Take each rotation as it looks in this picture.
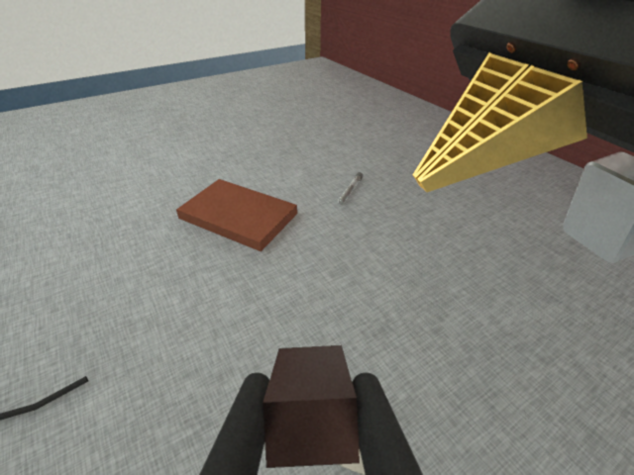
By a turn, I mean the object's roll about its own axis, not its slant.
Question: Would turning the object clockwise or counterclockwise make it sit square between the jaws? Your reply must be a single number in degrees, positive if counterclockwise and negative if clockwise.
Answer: -3
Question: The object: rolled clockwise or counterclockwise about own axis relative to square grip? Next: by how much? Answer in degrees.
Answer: 3 degrees counterclockwise
